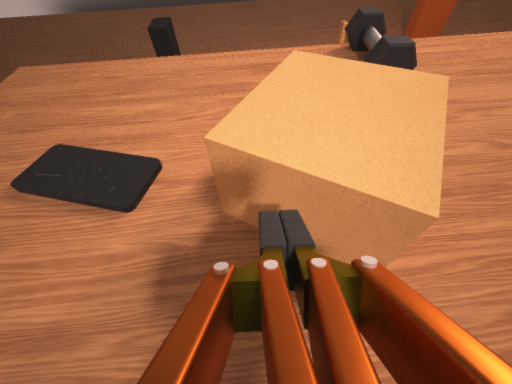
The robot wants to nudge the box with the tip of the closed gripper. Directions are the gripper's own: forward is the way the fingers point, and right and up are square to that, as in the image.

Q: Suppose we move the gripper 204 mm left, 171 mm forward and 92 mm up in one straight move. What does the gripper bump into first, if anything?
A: Nothing

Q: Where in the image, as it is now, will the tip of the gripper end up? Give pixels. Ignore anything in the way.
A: (84, 99)
